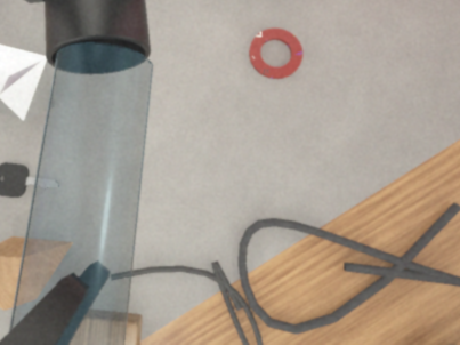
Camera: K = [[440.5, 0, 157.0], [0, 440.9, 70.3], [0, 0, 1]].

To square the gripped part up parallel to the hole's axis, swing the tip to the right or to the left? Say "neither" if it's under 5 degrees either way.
left
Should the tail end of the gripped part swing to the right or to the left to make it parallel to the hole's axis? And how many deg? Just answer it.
right, 11 degrees
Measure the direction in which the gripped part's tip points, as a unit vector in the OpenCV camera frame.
[0.09, -0.95, 0.31]
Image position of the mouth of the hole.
(99, 57)
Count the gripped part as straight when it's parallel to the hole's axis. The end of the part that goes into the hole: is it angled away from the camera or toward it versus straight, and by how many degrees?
Toward the camera, 2°
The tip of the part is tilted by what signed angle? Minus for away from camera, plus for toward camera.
+2°
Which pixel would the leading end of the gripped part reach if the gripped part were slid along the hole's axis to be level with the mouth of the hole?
(105, 50)
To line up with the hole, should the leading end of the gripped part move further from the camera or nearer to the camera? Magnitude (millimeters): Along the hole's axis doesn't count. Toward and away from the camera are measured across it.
further, 5.4 mm
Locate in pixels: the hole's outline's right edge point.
(145, 54)
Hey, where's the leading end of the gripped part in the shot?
(106, 58)
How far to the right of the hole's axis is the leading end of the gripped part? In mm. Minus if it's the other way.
1.9
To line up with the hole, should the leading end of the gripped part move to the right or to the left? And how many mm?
left, 1.9 mm
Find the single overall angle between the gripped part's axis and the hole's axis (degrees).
11 degrees
